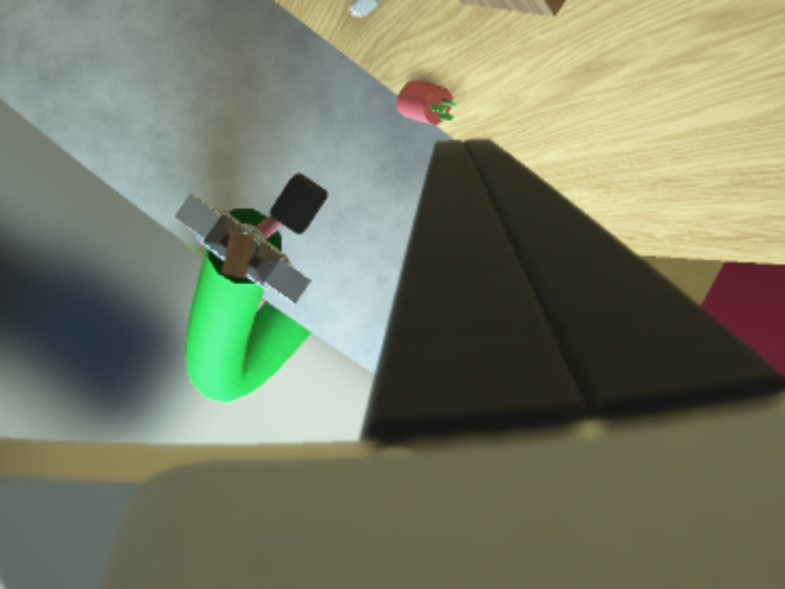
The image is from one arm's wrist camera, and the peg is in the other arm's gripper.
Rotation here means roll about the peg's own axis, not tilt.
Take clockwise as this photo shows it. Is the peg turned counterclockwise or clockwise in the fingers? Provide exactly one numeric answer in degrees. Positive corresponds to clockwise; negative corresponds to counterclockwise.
-23
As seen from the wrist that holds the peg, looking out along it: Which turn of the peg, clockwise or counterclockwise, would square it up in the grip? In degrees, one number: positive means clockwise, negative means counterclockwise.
-23
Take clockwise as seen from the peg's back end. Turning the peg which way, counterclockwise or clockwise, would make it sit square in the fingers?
counterclockwise
